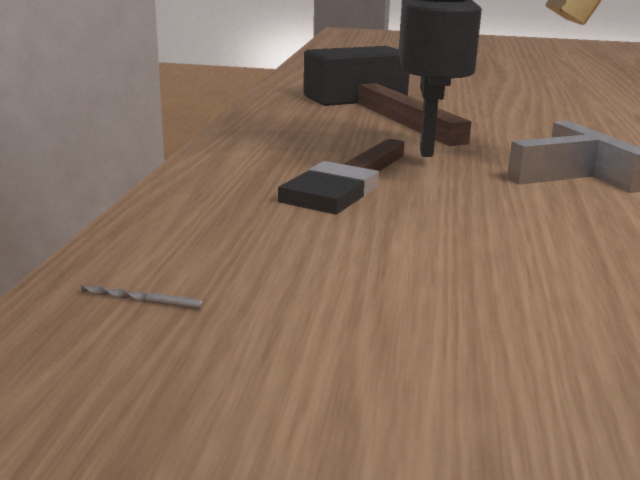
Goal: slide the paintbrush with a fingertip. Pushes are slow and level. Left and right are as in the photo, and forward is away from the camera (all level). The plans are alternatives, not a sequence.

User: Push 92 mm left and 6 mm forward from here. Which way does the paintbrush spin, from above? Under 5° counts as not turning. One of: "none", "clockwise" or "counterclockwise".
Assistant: counterclockwise

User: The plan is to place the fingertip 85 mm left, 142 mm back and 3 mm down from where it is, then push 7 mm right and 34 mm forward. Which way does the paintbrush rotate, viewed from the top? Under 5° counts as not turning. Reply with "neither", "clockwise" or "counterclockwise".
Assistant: neither

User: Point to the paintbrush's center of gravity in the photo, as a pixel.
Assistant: (348, 175)

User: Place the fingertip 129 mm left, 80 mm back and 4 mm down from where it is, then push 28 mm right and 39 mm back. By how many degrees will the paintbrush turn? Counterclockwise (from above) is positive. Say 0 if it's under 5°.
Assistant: 18

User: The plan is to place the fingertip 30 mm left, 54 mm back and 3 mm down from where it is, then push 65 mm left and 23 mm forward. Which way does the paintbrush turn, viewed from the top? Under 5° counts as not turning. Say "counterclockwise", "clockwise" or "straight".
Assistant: counterclockwise

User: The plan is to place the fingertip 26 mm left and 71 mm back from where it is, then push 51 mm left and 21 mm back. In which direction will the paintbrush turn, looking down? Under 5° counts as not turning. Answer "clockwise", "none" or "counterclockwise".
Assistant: clockwise

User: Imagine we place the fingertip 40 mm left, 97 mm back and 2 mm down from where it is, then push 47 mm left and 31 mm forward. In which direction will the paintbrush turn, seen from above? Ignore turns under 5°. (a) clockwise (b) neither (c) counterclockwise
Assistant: a

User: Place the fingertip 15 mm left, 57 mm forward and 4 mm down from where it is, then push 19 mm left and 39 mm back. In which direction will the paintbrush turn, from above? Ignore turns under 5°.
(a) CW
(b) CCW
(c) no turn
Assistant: c

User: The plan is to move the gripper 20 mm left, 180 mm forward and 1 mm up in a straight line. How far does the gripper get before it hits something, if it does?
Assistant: About 127 mm
